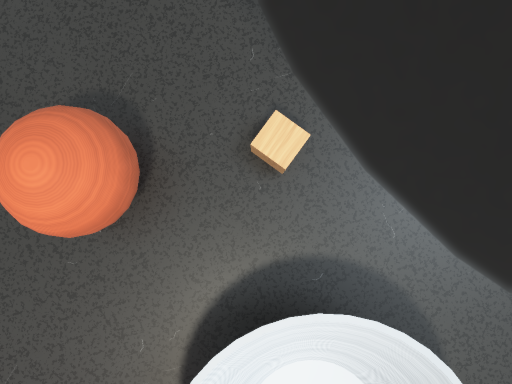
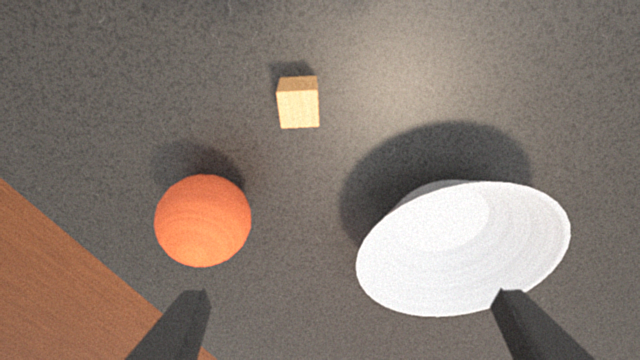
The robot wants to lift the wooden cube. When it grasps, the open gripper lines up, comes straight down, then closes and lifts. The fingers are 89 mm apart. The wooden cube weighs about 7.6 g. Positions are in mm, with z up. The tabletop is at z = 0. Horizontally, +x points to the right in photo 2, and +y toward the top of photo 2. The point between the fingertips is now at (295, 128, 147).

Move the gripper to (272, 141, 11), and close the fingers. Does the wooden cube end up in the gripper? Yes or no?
Yes

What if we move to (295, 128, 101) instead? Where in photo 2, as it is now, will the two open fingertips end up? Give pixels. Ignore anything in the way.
(237, 201) and (448, 200)

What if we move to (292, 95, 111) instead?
(236, 268) and (430, 268)
